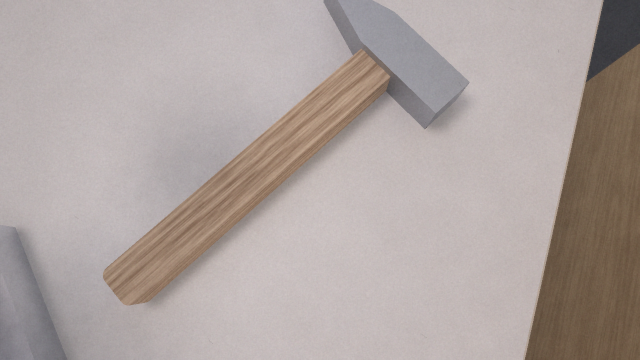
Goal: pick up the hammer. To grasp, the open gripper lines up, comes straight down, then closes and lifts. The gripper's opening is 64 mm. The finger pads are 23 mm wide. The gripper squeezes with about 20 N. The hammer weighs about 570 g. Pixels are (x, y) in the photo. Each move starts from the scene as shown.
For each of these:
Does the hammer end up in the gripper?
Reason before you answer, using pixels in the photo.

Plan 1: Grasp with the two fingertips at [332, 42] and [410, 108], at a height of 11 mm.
Way in: a finger hits the hammer at [439, 91].
Answer: No.

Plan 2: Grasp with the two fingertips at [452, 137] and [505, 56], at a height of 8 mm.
Way in: clear.
The fingers overlap it by 20 mm from their tips.
They only catch its edge, so the first finger pushes it aside.
Answer: No.
